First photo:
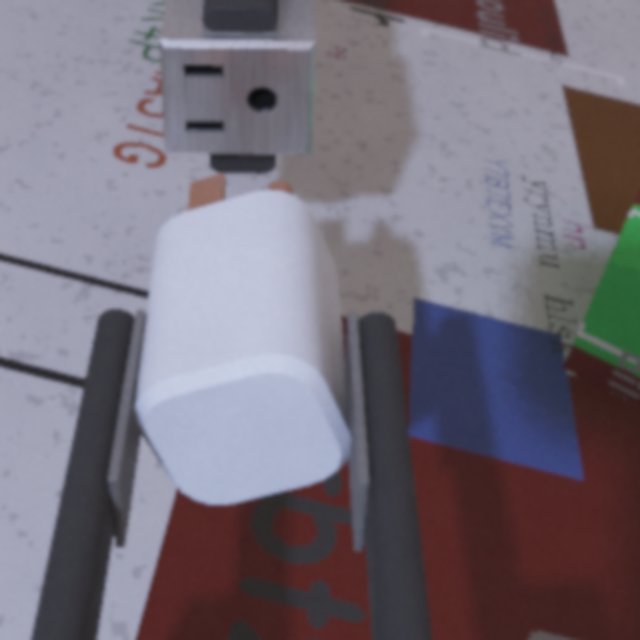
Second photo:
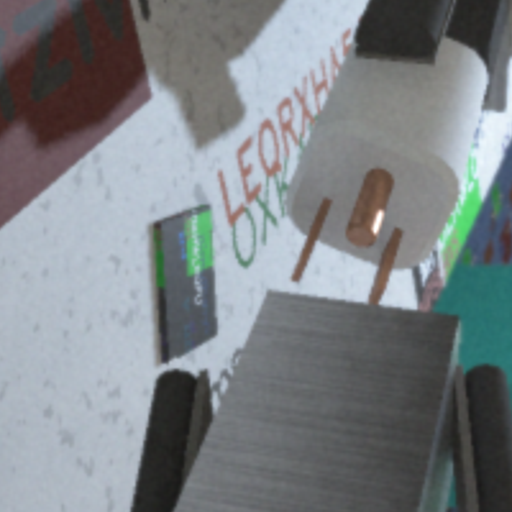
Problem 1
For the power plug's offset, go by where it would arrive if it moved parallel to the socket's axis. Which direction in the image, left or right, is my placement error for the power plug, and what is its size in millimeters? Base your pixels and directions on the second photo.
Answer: Left, 8.3 mm
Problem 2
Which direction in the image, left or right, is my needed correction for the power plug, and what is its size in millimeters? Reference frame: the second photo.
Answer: Right, 8.3 mm
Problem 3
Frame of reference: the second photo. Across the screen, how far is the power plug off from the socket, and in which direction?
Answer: 8.3 mm to the left
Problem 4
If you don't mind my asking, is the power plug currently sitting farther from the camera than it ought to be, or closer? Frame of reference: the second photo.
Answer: closer
